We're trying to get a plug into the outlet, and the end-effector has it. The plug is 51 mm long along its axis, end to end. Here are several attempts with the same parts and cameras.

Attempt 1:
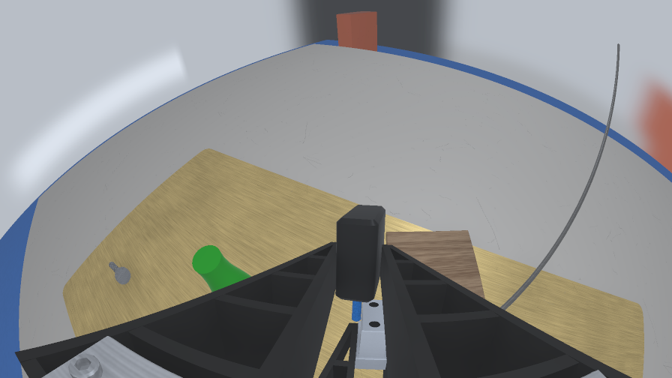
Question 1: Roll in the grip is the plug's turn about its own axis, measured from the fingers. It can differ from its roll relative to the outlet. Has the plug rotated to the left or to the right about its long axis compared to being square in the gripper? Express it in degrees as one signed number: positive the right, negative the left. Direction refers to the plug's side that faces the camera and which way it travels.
-9

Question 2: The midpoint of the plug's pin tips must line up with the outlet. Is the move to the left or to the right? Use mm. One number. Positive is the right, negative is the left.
7.3

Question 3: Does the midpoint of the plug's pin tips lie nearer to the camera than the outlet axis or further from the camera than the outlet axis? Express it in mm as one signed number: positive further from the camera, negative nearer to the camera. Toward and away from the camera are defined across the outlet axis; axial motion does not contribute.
0.2

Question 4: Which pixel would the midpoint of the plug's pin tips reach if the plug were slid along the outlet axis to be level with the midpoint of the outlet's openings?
(359, 312)

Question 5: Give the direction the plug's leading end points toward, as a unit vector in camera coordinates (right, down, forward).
[-0.01, 1.00, 0.09]

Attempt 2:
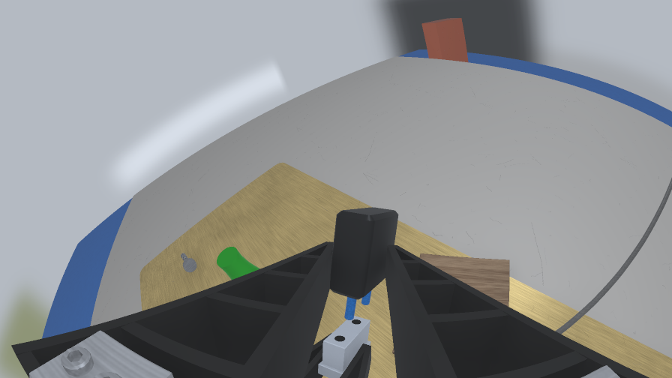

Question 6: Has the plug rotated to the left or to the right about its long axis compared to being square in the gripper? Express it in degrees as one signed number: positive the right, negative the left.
-23

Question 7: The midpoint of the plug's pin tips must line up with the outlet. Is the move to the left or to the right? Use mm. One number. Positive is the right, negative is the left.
-3.7

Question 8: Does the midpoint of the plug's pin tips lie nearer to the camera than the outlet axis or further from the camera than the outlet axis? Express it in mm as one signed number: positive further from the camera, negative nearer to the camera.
-3.2

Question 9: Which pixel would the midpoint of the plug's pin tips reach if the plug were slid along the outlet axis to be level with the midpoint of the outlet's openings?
(355, 333)

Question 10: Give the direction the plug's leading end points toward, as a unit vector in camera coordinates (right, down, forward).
[-0.11, 0.99, 0.03]

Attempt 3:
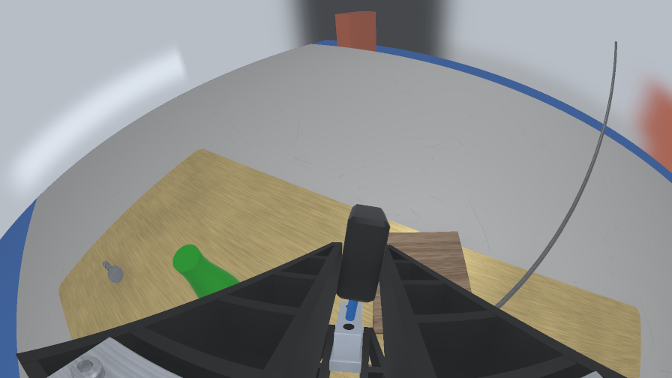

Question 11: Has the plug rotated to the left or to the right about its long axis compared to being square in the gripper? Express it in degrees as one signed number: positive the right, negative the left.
0

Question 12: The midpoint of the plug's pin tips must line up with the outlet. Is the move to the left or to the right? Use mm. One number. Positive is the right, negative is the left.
-0.2

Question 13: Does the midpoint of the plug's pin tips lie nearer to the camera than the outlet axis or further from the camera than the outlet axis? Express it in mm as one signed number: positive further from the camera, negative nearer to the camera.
2.6

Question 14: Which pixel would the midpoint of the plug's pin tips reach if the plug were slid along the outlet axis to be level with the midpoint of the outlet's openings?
(350, 313)

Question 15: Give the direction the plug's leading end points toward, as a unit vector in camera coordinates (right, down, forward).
[-0.15, 0.99, 0.09]

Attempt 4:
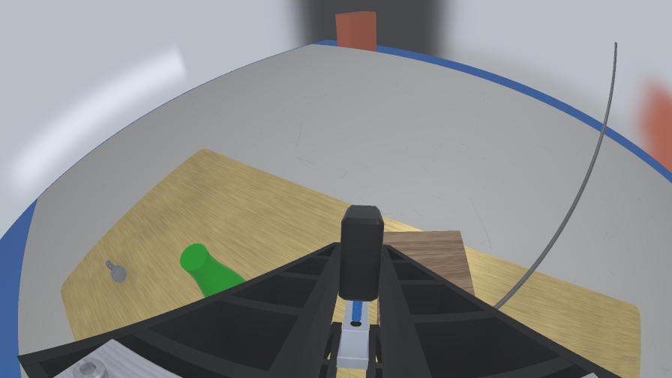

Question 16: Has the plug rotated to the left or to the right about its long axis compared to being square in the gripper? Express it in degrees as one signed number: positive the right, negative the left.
0

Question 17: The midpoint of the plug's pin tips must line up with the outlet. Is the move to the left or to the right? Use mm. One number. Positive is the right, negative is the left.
0.0

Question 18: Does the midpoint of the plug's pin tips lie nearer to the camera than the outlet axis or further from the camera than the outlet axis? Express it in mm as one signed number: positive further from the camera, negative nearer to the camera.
0.0

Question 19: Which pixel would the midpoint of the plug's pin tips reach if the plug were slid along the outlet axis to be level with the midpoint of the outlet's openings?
(356, 313)

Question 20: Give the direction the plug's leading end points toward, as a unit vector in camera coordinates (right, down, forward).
[-0.03, 1.00, 0.08]

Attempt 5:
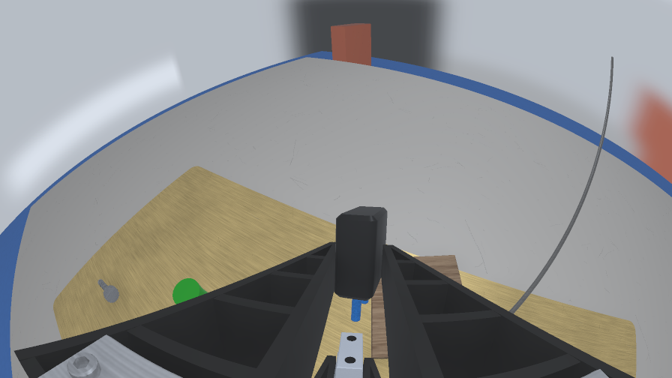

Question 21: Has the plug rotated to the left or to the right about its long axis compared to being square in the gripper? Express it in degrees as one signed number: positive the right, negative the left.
-11

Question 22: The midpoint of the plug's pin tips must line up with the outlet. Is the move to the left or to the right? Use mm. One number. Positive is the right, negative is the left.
-3.0

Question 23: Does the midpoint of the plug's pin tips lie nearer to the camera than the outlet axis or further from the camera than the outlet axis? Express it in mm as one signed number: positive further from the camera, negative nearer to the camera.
6.0

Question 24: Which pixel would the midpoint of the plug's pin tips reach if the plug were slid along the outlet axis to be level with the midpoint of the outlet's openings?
(357, 342)

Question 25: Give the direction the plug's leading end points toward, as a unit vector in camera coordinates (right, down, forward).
[-0.02, 1.00, 0.03]

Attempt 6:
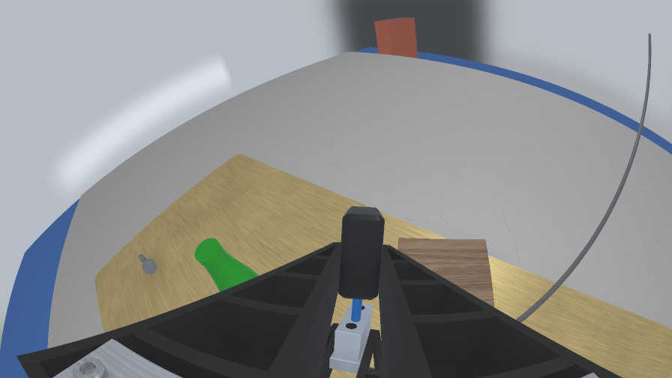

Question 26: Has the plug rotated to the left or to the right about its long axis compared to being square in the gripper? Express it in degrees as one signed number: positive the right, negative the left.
0

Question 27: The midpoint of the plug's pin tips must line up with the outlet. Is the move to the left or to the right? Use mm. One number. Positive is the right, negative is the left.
0.0

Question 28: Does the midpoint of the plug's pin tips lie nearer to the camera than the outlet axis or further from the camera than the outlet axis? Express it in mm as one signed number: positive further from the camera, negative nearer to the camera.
0.2

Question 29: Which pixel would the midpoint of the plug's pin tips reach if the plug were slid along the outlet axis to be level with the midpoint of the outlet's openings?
(356, 316)

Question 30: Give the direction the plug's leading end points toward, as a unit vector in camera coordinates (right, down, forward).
[-0.05, 1.00, 0.02]

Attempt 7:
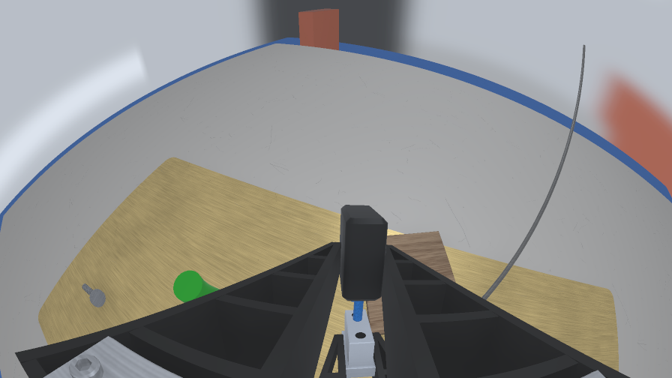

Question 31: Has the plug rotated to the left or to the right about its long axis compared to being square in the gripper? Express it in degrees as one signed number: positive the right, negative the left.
8

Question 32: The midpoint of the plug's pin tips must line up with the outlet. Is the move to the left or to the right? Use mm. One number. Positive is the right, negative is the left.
1.9

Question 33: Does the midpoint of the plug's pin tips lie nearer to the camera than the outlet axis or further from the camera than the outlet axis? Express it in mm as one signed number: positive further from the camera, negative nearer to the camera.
-1.1

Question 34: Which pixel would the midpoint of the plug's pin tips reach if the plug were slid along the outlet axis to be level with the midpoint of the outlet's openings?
(354, 325)

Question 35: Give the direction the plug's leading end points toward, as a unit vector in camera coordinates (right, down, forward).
[-0.03, 1.00, 0.08]

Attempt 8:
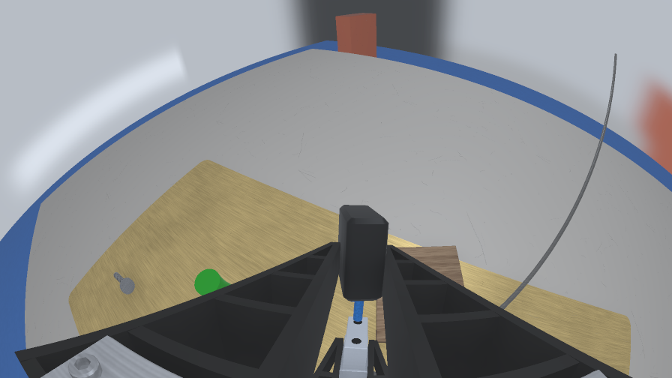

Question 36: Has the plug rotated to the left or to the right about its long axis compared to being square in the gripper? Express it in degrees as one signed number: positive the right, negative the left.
10

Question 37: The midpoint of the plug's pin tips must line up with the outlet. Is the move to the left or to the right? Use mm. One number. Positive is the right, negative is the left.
2.1

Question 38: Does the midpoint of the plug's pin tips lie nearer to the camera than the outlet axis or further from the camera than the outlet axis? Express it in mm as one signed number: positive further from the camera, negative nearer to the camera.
-8.2

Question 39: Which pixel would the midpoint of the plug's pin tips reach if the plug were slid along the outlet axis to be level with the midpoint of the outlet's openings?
(352, 339)

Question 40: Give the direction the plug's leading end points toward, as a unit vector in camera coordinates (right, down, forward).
[-0.03, 1.00, 0.08]
